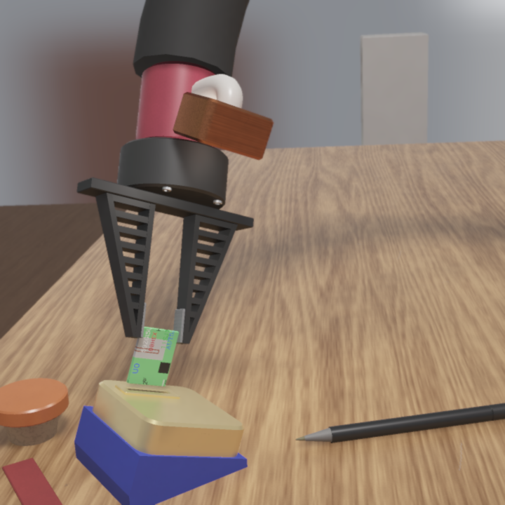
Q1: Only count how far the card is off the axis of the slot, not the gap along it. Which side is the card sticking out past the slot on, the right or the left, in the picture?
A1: left

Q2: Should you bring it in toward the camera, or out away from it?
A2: In toward the camera

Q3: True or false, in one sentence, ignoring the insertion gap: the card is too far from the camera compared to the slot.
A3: True, it is too far from the camera.

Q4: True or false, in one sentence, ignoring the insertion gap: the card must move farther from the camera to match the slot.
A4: False, it must not move farther from the camera.
